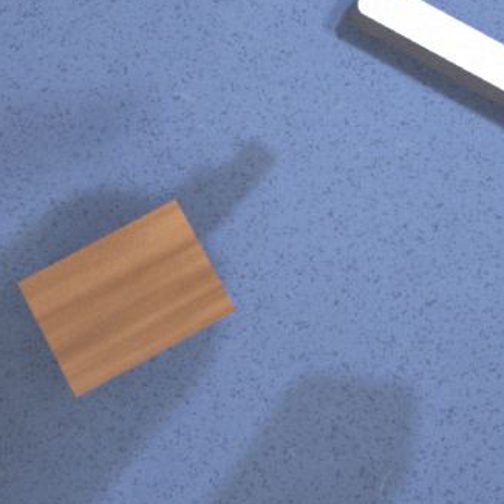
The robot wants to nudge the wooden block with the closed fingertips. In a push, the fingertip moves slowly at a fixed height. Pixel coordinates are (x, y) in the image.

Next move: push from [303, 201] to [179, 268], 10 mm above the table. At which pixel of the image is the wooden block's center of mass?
[128, 295]

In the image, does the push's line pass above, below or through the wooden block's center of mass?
Through it

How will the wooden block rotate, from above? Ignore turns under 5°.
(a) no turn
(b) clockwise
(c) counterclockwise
a
